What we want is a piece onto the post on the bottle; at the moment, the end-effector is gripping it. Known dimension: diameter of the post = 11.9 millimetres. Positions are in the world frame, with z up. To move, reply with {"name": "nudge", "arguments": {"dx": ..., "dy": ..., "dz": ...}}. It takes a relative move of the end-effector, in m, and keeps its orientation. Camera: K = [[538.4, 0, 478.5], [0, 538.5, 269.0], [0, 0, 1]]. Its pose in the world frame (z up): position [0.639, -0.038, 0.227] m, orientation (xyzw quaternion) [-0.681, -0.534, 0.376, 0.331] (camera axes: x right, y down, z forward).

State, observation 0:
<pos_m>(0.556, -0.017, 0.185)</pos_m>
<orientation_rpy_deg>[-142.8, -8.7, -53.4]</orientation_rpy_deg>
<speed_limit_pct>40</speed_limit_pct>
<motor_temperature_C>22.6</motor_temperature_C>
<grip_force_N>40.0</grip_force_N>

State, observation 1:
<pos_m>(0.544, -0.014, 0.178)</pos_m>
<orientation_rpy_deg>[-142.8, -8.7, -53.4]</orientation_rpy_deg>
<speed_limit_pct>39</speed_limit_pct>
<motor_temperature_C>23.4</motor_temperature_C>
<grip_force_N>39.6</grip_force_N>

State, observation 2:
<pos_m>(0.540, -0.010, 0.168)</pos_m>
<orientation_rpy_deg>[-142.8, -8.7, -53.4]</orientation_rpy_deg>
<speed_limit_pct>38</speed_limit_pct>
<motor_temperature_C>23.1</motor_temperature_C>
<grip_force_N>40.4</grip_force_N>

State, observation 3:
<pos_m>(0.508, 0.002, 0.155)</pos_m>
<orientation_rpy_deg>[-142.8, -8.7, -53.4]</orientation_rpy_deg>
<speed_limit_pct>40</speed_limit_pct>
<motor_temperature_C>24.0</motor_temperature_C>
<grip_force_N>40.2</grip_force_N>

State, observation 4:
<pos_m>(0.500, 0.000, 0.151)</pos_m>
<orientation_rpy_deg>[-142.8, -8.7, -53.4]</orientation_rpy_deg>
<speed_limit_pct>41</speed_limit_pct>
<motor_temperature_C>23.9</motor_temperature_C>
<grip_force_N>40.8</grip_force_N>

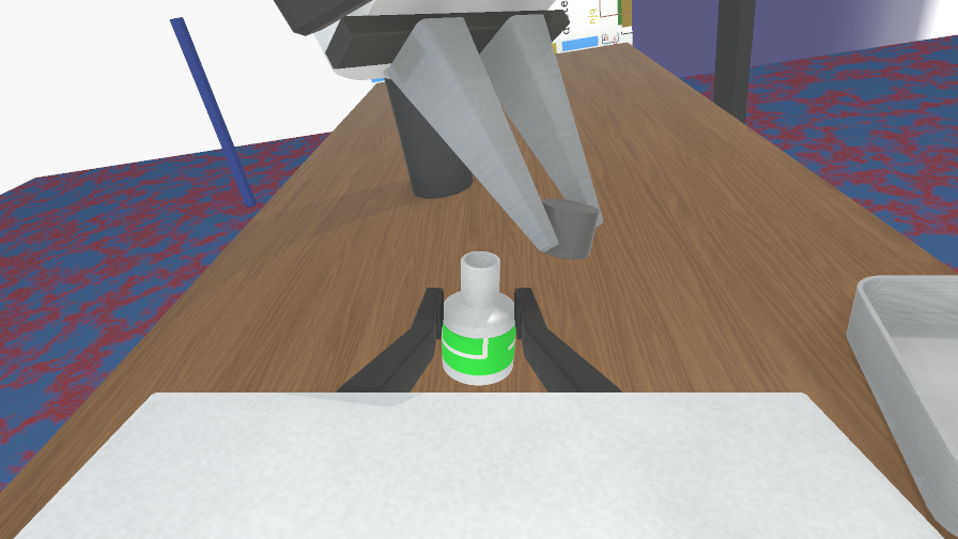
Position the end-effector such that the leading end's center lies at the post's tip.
{"name": "nudge", "arguments": {"dx": -0.001, "dy": -0.025, "dz": 0.002}}

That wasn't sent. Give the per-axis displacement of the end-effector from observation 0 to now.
(-0.056, 0.017, -0.034)

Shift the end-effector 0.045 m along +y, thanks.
{"name": "nudge", "arguments": {"dx": 0.000, "dy": 0.045, "dz": 0.000}}
